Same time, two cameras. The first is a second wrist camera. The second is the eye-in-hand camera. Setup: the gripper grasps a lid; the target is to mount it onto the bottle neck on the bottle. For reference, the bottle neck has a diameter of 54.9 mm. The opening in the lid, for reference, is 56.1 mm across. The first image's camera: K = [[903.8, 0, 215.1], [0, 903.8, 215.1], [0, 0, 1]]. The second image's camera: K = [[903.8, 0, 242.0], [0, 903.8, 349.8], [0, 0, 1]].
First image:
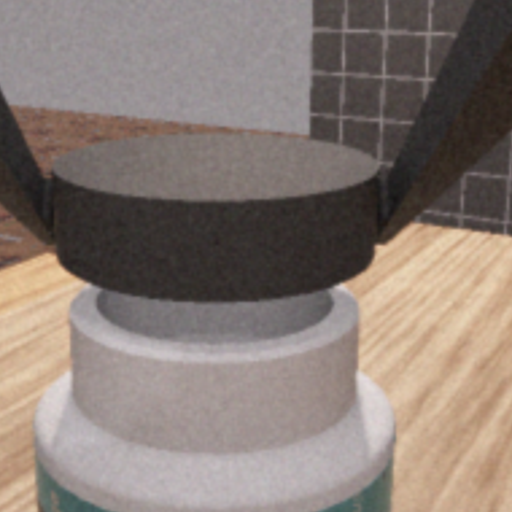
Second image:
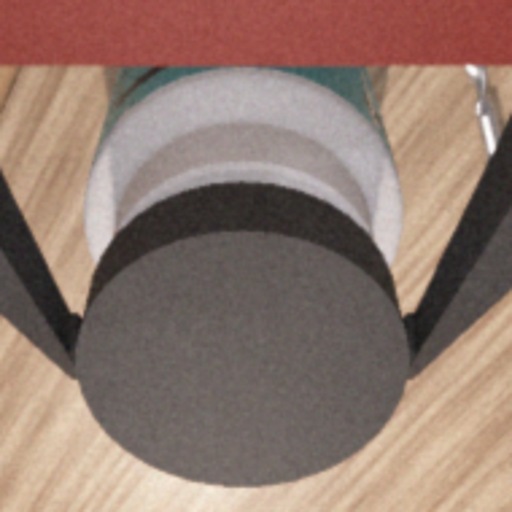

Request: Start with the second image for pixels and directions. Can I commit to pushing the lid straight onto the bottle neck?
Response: Yes. It's lined up and straight, so slide it straight on.
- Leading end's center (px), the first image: (215, 247)
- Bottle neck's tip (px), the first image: (214, 297)
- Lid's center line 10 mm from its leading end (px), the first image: (215, 196)
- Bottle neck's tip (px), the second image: (243, 288)
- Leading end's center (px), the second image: (242, 318)
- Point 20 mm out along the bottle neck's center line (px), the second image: (243, 350)
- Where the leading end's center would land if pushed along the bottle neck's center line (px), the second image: (242, 289)
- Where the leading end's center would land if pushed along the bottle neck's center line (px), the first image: (215, 297)
